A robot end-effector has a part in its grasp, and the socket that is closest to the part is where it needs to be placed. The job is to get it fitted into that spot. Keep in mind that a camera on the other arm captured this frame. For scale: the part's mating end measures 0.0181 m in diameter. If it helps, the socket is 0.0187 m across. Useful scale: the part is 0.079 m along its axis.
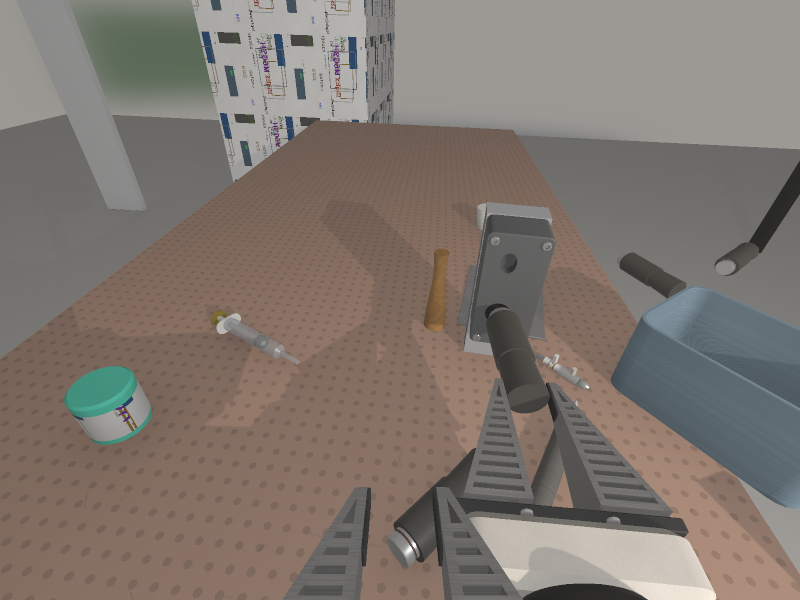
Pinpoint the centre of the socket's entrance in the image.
(497, 313)
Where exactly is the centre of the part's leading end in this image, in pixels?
(500, 316)
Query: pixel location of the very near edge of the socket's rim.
(497, 303)
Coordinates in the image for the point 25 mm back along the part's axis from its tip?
(507, 338)
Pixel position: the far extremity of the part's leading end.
(501, 325)
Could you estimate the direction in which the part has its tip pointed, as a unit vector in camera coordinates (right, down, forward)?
[0.02, -0.57, 0.82]
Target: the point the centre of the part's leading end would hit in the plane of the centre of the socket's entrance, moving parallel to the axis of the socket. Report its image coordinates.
(500, 311)
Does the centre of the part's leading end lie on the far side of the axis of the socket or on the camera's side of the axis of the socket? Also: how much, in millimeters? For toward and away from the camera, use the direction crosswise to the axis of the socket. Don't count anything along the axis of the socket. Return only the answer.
1 mm to the camera's side
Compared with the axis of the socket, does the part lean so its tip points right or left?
Left
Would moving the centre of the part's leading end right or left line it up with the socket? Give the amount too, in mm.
2 mm left
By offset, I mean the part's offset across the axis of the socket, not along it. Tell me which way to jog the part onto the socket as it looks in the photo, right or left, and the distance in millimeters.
Left, 2 millimeters
